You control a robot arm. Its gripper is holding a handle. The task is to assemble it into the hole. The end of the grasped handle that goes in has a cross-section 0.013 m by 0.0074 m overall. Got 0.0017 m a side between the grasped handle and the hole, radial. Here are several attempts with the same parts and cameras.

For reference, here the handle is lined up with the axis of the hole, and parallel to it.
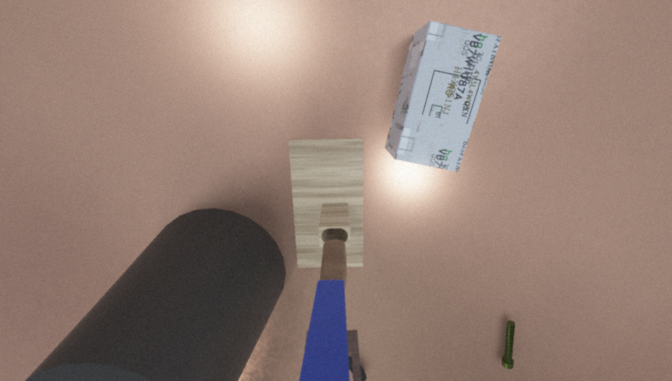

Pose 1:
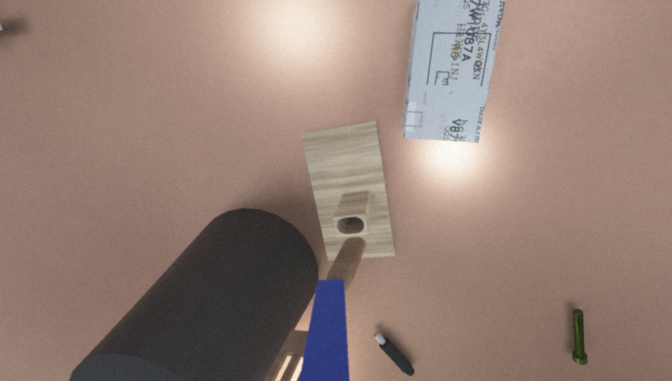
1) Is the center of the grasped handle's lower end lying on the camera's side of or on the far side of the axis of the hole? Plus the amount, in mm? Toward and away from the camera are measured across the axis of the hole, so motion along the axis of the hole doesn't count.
Far side, 5.1 mm

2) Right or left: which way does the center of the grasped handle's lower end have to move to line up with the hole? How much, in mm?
Left, 5.7 mm

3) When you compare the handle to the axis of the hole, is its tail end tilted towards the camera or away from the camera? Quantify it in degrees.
Away, 3°

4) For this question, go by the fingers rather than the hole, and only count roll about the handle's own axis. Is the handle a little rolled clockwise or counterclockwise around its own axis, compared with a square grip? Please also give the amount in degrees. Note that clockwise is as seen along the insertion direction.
Counterclockwise, 8°

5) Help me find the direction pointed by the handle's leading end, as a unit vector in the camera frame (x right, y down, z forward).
[0.28, -0.34, 0.90]

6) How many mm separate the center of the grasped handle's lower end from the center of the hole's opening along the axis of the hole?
6.4 mm

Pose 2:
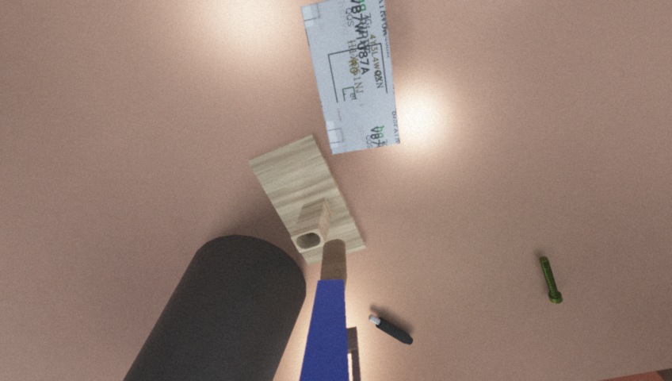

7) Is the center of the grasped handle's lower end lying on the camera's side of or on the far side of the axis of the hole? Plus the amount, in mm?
Camera's side, 11.7 mm

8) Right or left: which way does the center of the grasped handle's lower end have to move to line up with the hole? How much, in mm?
Left, 15.9 mm

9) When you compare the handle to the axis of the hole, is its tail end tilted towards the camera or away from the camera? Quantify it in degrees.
Towards, 10°

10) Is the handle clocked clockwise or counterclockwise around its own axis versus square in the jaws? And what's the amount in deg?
Counterclockwise, 10°

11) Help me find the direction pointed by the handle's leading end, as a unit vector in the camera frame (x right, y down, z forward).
[0.01, -0.30, 0.95]

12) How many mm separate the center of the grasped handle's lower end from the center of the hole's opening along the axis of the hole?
12.1 mm

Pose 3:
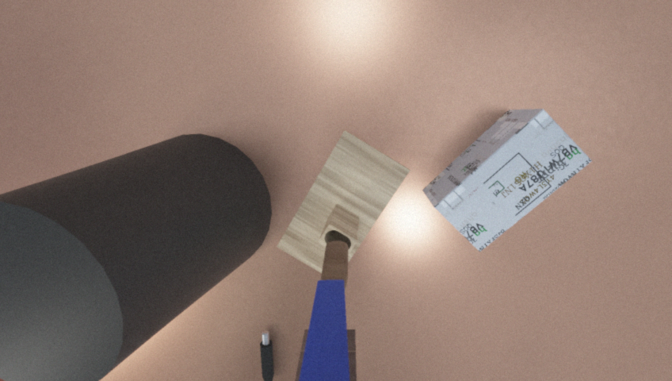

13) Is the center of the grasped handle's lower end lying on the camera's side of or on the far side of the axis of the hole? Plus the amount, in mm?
Far side, 1.8 mm

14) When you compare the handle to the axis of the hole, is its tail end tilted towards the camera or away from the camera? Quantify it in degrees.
Away, 1°

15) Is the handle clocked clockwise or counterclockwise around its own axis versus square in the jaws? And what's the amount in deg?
0°

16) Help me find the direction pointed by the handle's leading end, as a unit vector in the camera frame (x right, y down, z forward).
[0.04, -0.28, 0.96]

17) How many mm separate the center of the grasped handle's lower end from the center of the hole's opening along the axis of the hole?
0.4 mm

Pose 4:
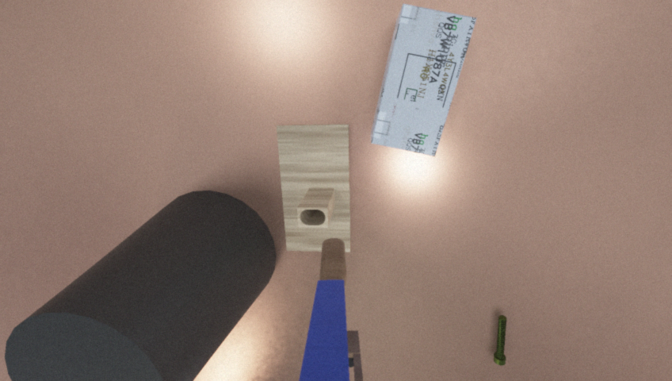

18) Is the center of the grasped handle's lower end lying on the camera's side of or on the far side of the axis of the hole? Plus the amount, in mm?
Far side, 3.0 mm

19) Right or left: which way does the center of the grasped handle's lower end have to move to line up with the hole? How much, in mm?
Left, 16.6 mm

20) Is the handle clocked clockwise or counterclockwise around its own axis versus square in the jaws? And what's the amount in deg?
0°

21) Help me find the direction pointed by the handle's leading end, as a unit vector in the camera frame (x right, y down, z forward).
[-0.01, -0.32, 0.95]

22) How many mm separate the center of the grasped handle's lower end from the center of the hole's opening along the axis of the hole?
16.5 mm

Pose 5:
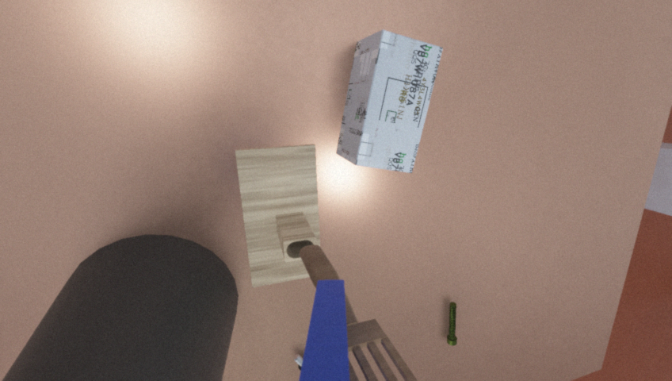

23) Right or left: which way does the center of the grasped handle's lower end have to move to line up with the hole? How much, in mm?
Left, 4.6 mm

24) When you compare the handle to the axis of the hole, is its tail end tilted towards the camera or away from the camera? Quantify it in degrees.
Towards, 2°

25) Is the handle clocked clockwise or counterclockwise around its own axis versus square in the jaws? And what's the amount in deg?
0°

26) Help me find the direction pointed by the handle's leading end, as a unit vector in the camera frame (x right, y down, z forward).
[-0.31, -0.23, 0.92]

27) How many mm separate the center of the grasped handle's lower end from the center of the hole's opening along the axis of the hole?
1.9 mm

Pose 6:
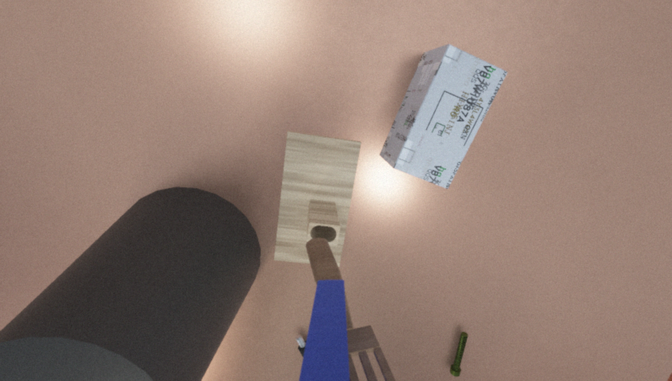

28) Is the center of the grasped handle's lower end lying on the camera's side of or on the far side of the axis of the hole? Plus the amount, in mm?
Camera's side, 1.1 mm

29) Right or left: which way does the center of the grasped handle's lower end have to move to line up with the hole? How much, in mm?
Right, 4.8 mm

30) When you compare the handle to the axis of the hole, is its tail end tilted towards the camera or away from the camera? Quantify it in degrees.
Away, 1°

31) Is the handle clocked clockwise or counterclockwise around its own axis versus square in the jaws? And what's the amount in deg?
Counterclockwise, 2°

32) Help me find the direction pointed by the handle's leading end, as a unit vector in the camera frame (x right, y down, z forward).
[-0.22, -0.32, 0.92]

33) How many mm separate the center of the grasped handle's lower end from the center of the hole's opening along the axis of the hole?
11.7 mm

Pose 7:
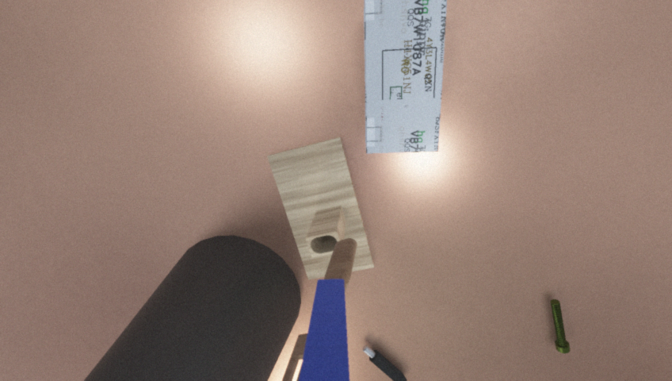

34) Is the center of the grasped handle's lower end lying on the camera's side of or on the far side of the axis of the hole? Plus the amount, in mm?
Camera's side, 4.5 mm

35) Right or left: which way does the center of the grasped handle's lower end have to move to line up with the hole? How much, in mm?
Left, 13.2 mm

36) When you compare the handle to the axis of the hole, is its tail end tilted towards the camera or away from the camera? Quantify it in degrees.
Away, 1°

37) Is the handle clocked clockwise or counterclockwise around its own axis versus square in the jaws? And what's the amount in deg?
Counterclockwise, 17°

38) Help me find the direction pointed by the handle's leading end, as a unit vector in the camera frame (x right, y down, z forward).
[0.16, -0.31, 0.94]

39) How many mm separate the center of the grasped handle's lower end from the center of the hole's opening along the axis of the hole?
0.5 mm
